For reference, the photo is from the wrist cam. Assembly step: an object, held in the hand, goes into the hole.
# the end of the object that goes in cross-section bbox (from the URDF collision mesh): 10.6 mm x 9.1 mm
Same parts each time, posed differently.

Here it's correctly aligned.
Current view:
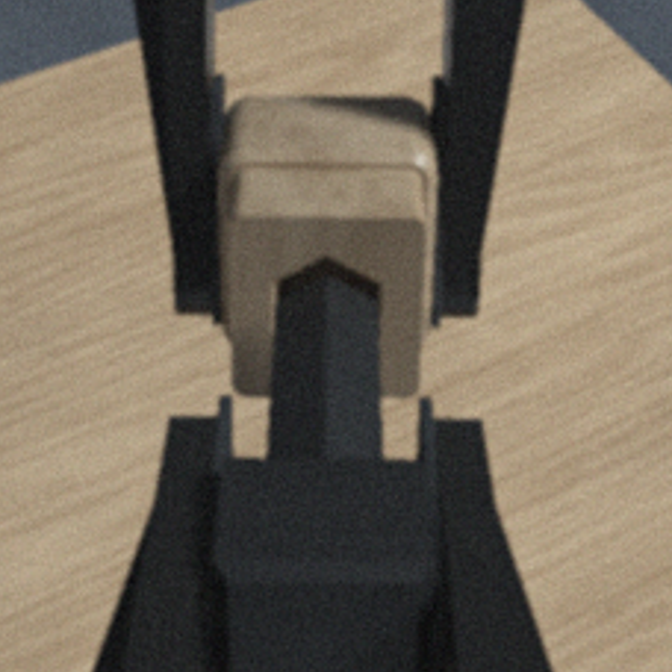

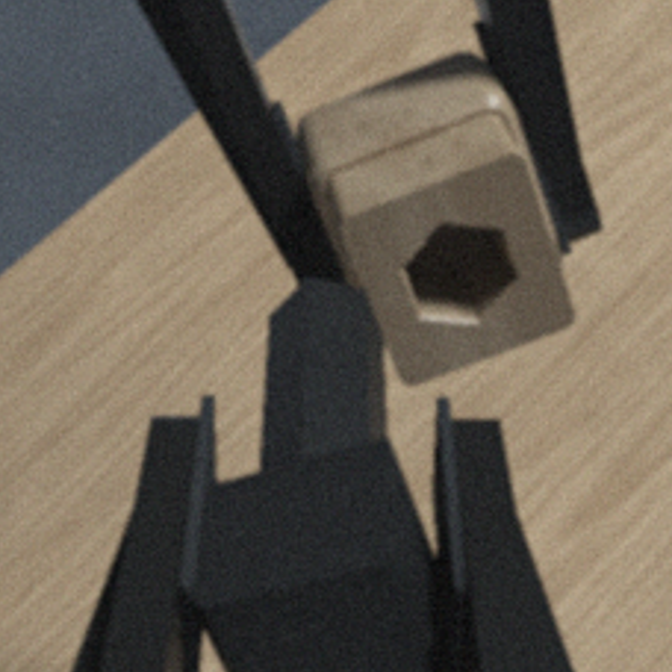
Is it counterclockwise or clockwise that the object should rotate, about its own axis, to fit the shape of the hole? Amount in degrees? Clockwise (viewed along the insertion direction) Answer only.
counterclockwise, 1.3 degrees
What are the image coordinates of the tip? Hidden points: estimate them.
(326, 326)
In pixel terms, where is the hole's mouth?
(460, 274)
